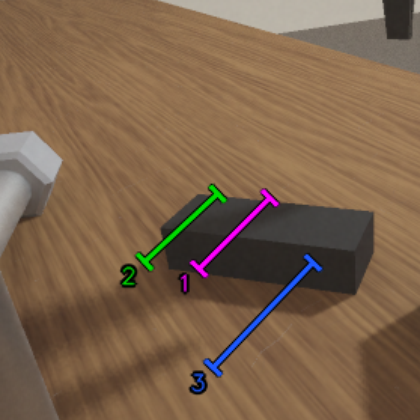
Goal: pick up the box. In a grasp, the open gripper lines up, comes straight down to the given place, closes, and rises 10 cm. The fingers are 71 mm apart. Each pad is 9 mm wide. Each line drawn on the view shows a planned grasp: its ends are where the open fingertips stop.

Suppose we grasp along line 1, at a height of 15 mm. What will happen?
It's held firmly, and lifts cleanly.
